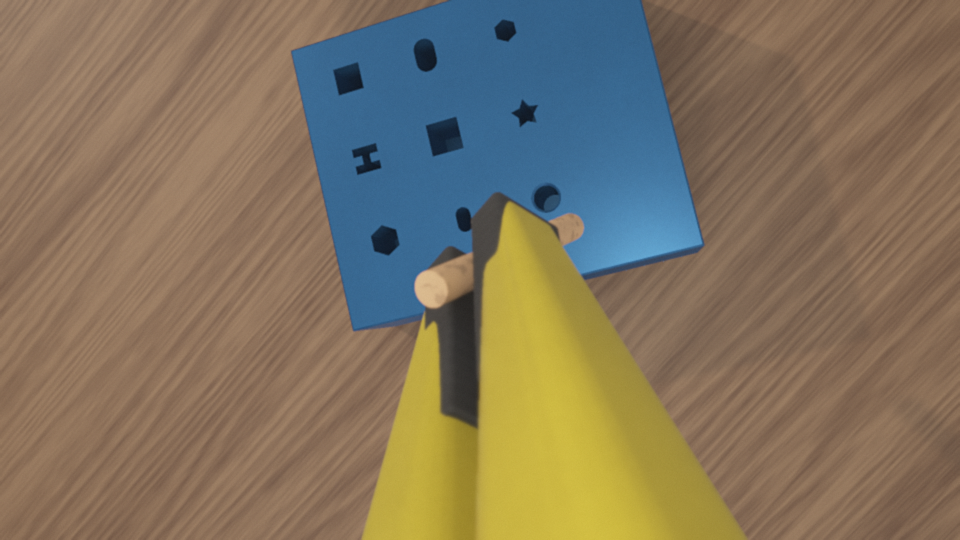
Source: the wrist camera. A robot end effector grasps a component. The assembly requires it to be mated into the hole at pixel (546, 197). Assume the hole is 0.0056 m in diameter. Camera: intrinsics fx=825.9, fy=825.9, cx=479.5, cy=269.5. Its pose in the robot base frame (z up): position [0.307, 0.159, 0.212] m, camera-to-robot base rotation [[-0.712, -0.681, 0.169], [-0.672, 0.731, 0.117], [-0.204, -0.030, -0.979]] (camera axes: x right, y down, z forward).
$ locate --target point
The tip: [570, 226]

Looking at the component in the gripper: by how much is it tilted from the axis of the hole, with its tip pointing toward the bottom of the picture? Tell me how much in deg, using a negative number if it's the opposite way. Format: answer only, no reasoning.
-14

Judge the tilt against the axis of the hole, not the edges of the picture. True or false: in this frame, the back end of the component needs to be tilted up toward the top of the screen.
True

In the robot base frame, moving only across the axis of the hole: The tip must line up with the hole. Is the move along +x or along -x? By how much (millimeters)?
11.7 mm +x

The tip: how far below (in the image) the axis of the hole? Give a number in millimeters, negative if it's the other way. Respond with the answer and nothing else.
8.7

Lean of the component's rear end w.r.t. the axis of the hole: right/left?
left

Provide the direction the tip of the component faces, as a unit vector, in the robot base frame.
[-0.04, -0.37, -0.93]

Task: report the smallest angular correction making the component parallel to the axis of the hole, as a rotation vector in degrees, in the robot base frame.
[22, -3, 0]

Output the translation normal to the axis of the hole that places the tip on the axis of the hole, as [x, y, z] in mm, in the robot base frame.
[11.7, -0.9, 0.0]

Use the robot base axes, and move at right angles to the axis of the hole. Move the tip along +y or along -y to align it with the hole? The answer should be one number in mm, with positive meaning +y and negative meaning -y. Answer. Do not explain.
-0.9

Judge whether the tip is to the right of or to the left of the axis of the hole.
right

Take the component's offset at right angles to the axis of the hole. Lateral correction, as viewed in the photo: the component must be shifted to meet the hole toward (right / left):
Left

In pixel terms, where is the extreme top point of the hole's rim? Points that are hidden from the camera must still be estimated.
[546, 184]

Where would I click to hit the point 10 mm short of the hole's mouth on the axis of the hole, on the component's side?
[540, 192]

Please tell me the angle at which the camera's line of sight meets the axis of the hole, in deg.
10

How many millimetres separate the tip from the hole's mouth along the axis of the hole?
Unclear from nearly end-on: about 9 to 28 mm. A side view would help.

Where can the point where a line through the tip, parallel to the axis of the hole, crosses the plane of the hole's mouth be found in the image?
[582, 236]
